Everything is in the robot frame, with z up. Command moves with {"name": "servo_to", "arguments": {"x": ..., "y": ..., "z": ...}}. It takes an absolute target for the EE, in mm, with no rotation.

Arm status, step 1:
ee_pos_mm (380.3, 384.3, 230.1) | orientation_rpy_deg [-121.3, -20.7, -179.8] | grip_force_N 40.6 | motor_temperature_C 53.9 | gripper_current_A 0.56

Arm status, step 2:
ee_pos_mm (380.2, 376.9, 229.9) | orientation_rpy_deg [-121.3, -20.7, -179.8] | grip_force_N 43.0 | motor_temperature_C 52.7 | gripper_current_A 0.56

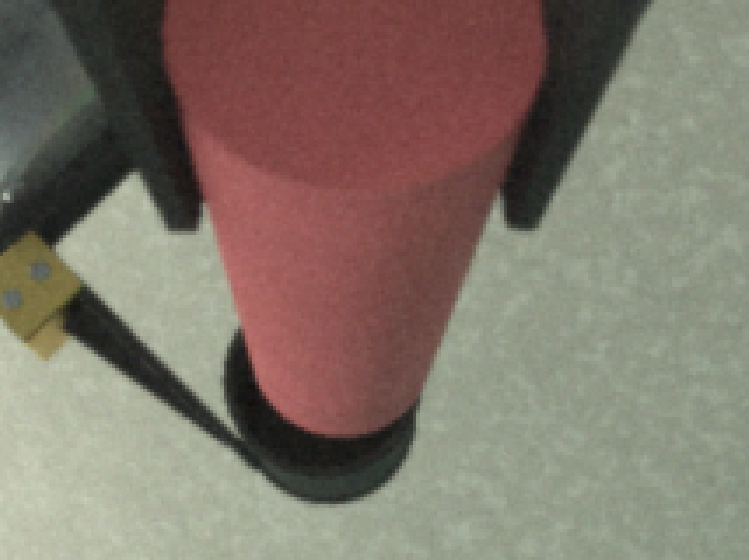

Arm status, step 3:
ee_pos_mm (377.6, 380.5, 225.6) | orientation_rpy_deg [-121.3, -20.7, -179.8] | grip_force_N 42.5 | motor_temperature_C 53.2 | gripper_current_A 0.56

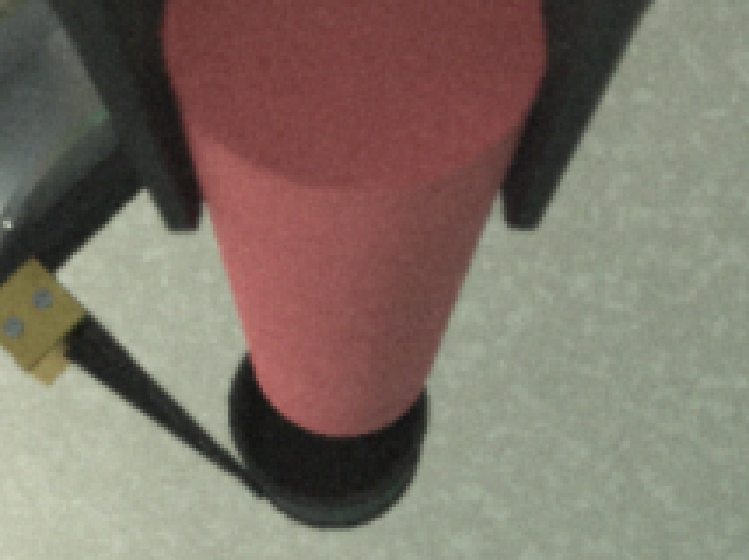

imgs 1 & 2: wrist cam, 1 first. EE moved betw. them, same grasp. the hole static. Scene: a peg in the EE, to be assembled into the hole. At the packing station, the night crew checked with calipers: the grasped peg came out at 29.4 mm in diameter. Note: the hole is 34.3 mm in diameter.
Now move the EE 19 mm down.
{"name": "servo_to", "arguments": {"x": 377.6, "y": 380.5, "z": 206.6}}

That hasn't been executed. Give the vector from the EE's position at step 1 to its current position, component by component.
(-2.7, -3.8, -4.5)
